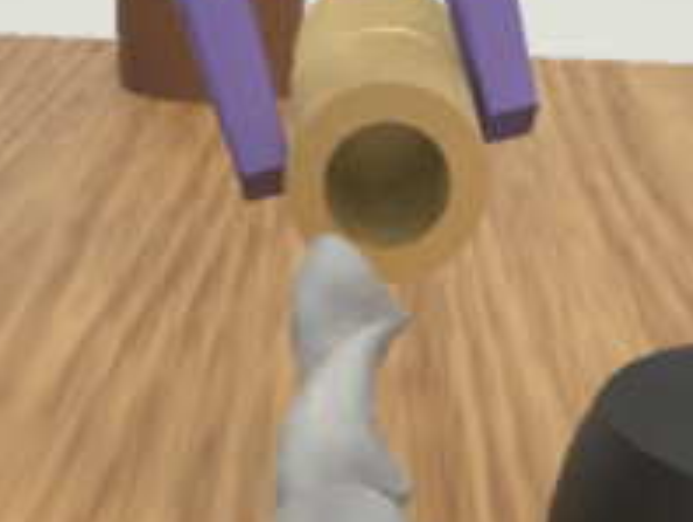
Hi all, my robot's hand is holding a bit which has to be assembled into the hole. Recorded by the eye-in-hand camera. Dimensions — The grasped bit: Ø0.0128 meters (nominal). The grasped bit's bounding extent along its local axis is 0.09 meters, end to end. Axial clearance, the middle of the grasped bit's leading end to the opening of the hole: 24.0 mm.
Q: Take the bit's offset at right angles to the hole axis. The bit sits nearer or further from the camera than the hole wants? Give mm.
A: Further, 1.7 mm.
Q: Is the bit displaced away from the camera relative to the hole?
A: Yes
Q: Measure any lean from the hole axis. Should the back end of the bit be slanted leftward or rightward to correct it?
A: It should be slanted rightward.
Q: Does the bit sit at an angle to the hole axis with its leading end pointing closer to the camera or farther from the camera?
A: Closer
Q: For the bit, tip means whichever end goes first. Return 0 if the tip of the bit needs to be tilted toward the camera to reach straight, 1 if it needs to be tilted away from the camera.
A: 1
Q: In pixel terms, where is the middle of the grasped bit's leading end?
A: [350, 279]
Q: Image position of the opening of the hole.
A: [387, 186]
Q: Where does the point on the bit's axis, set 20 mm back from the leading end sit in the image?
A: [347, 369]
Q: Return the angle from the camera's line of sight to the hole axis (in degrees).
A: 19.2
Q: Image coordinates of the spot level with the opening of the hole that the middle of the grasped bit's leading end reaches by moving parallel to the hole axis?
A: [348, 202]
